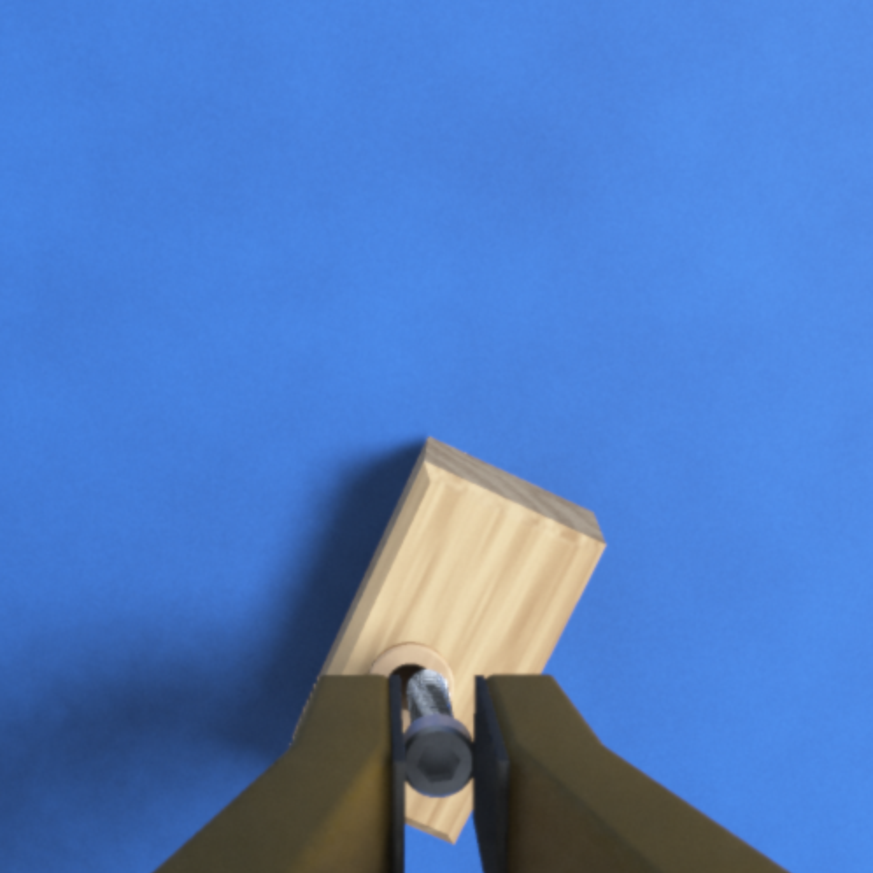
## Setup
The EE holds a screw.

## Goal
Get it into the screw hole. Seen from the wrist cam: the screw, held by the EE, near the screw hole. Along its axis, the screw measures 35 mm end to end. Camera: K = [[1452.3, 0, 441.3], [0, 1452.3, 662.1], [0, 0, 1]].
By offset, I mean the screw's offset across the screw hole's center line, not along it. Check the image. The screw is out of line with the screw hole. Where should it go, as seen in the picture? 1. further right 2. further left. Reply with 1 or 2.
2

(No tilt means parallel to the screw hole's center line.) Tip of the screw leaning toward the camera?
No

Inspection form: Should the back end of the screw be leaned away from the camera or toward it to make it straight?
The back end should be leaned 4° away from the camera.

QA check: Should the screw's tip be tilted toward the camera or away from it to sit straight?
The tip should be tilted 4° toward the camera.

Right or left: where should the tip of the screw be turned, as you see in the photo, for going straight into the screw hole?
right

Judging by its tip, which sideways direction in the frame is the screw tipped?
Left
